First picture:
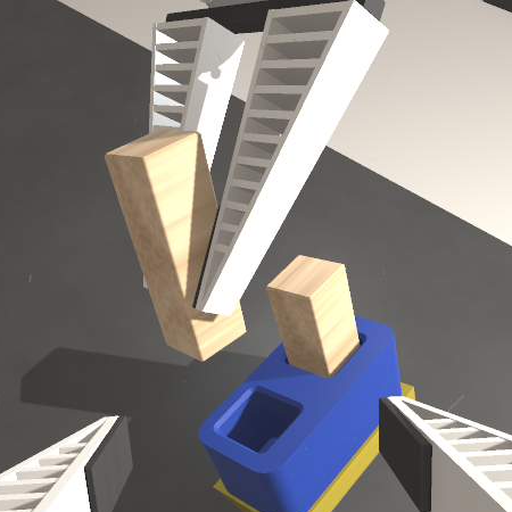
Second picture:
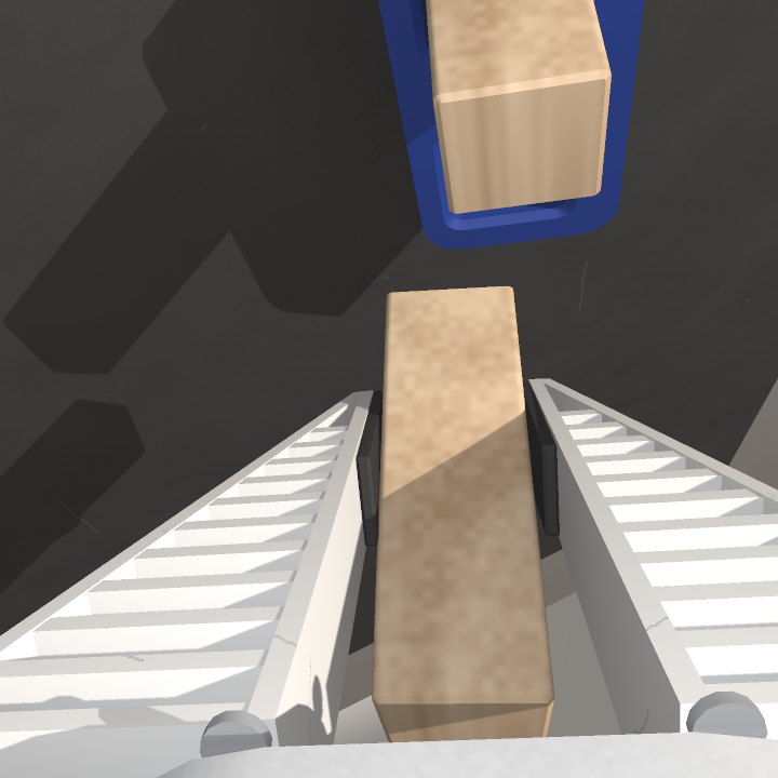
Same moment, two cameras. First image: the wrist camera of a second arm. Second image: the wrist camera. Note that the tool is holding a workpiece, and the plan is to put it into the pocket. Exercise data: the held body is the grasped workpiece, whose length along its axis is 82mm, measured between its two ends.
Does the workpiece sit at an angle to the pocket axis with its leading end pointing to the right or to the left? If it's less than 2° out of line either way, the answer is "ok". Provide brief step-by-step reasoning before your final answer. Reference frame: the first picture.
Leading end at (206, 339)
50 mm back along its center line: (175, 229)
If it were straight, that would be at (163, 239)
The difference has a component of 15.0 px to the right
At about 2.67 px/mm, that's 15.0 / 2.67 = 5.6 mm
Its rear end leans asin(5.6 / 50) = 6° that way, so its leading end points to the left
=> left
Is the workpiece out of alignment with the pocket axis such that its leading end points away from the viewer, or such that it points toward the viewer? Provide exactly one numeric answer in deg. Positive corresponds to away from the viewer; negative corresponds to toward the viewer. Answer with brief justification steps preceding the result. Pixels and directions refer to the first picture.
Leading end at (206, 339)
50 mm back along its center line: (175, 229)
If it were straight, that would be at (163, 239)
The difference has a component of 6.1 px away from the viewer
At about 1.22 px/mm, that's 6.1 / 1.22 = 5.0 mm
Its rear end leans asin(5.0 / 50) = 6° that way, so its leading end points toward the viewer
=> -6
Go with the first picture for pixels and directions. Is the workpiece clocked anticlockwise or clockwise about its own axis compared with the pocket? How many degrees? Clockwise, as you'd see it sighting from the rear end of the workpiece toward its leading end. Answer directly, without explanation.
clockwise, 4°
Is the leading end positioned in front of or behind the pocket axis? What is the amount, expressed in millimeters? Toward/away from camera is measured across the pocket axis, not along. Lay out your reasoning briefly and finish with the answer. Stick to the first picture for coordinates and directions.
The first picture: leading end at (206, 339), pocket at (257, 418)
The second picture: leading end at (451, 328), pocket at (507, 178)
Let g be the gap along the axis, d the offset away from the first picture's camera, and s the offset to the right in the first picture
s ≈ -7.7 mm
In the first picture it looks 39.6 mm out along the axis: 0.7 g + 0.71 d + 0.01 s = 39.6
In the second picture it looks 29.1 mm out along the axis: 0.72 g - 0.41 d - 0.56 s = 29.1
Solving: g = 42.4 mm, d = 14.1 mm
=> behind, 14.1 mm
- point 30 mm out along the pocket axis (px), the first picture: (239, 372)
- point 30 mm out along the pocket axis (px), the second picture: (520, 277)
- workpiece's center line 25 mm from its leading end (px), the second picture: (454, 423)
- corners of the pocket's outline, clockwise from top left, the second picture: (439, 140), (572, 121), (568, 211), (452, 226)
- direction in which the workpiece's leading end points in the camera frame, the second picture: [0.03, -0.79, 0.61]
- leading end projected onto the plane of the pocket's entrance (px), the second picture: (440, 183)
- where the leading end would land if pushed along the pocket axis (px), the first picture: (234, 404)
